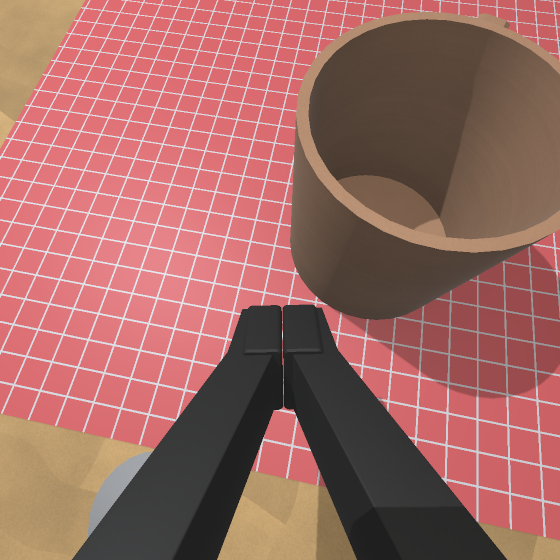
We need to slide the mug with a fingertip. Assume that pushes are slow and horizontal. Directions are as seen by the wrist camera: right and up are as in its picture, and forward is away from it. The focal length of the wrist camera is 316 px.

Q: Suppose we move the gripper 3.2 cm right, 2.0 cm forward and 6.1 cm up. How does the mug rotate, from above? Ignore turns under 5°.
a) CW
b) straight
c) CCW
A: a

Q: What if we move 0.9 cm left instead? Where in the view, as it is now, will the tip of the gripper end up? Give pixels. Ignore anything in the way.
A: [253, 334]

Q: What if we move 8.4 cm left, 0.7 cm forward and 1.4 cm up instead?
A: [32, 287]

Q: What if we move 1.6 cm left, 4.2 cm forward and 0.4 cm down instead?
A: [245, 326]

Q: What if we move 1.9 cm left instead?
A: [220, 334]

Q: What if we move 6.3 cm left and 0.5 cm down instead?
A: [79, 351]

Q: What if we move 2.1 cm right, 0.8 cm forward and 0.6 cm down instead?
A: [343, 347]
